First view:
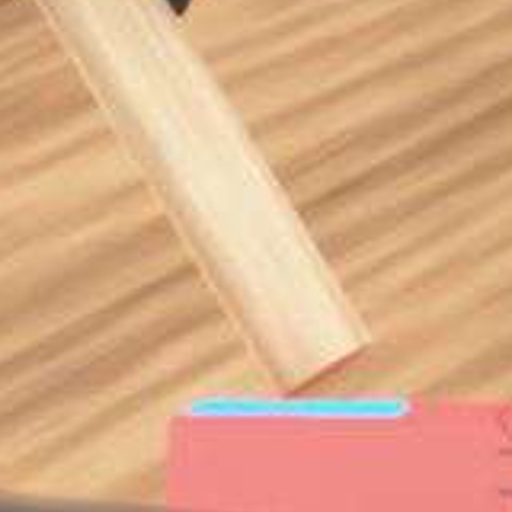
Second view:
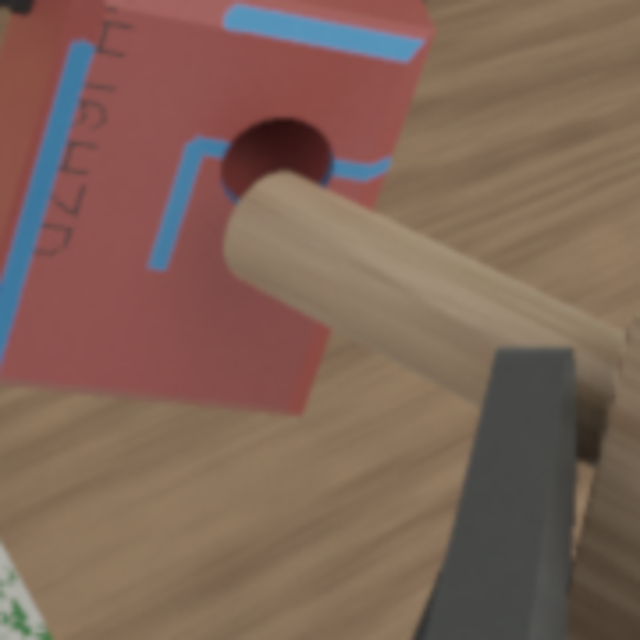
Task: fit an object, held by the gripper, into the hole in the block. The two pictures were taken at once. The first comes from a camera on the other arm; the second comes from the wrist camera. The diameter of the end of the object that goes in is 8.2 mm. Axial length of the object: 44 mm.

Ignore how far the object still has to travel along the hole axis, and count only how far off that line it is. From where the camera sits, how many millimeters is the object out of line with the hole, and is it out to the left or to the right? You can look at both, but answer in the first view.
0.9 mm, to the right

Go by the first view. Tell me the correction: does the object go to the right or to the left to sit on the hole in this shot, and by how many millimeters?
To the left, 0.9 millimeters

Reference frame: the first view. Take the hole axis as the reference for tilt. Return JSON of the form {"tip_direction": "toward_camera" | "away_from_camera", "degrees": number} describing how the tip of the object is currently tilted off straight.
{"tip_direction": "away_from_camera", "degrees": 11}

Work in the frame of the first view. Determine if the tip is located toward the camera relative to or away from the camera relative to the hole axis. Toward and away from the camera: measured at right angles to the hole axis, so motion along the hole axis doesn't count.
Away

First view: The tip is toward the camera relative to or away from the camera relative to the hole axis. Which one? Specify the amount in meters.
0.0017 m away

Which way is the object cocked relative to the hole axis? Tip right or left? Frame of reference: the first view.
Right

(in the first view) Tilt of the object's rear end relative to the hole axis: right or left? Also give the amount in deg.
33° left
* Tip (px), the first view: (327, 372)
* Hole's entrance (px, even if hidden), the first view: (314, 441)
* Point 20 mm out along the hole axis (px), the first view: (317, 179)
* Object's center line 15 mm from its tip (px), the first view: (220, 196)
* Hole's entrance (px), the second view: (277, 167)
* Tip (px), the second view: (269, 227)
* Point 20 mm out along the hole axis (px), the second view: (315, 318)
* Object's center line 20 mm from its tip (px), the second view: (472, 330)
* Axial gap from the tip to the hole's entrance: 0.0058 m
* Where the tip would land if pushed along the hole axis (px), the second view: (260, 186)
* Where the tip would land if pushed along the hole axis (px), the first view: (326, 448)
